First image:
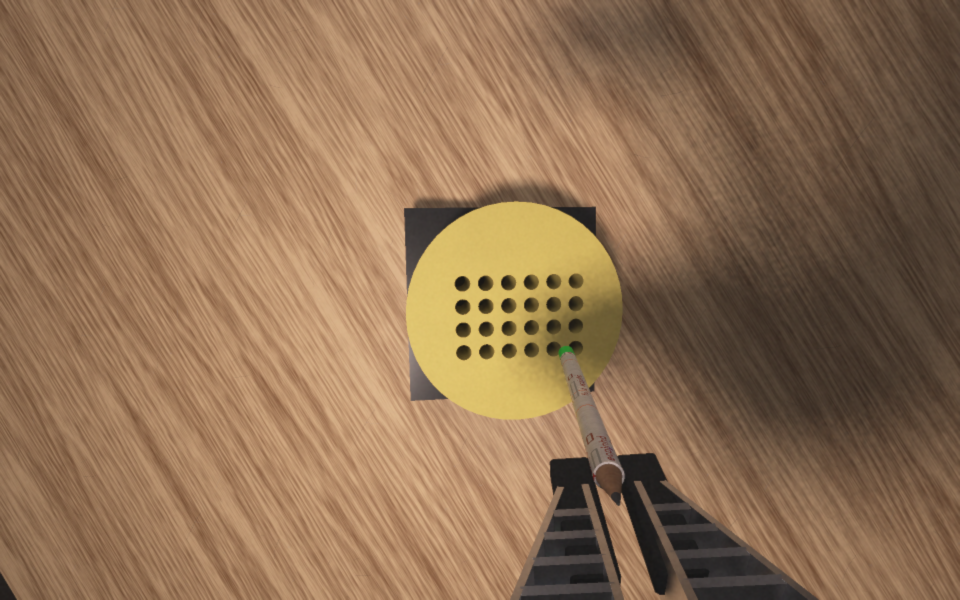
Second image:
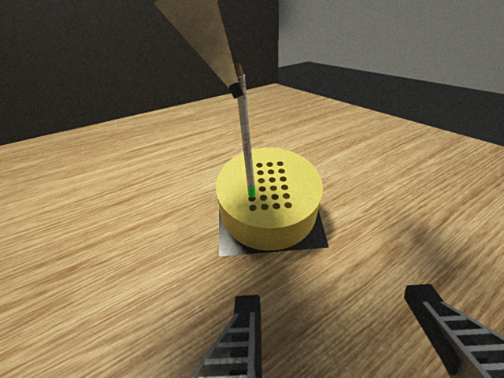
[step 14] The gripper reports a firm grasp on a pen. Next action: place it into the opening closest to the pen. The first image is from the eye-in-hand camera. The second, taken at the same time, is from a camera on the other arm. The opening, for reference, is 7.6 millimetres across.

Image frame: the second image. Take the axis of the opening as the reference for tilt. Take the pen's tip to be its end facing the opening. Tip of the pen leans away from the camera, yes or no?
No

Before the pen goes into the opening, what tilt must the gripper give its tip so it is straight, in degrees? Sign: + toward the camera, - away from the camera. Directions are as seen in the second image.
-12°

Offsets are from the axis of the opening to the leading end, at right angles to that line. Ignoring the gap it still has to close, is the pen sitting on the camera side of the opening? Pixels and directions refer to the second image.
Yes
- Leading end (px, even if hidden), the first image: (565, 352)
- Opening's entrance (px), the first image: (553, 349)
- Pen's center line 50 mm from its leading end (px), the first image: (578, 388)
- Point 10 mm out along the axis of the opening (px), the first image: (559, 353)
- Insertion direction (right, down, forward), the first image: [-0.10, -0.10, 0.99]
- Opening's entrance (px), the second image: (251, 198)
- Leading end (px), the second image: (252, 195)
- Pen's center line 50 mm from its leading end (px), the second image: (247, 149)
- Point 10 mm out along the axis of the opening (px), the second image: (251, 192)
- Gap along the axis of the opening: 0.0089 m
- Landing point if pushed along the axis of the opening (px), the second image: (252, 201)
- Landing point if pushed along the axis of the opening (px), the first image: (560, 348)
